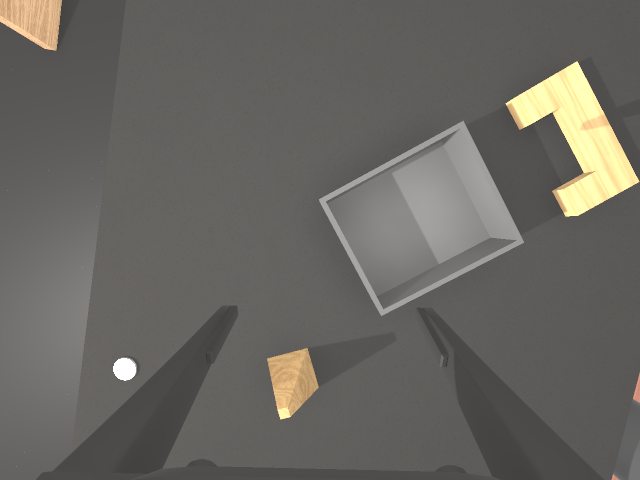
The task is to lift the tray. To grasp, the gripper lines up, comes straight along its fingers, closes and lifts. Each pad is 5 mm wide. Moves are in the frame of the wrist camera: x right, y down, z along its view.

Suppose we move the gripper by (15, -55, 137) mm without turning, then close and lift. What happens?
It's held firmly, and lifts cleanly.

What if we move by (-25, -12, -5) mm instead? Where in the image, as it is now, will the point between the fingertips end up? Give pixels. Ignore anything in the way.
(257, 282)

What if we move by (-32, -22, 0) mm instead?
(243, 252)

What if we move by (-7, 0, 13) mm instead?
(310, 303)

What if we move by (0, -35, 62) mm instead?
(323, 226)

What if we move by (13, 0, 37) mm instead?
(350, 293)

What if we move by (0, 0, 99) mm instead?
(323, 277)

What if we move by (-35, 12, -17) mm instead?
(220, 360)

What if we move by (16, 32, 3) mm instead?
(366, 389)
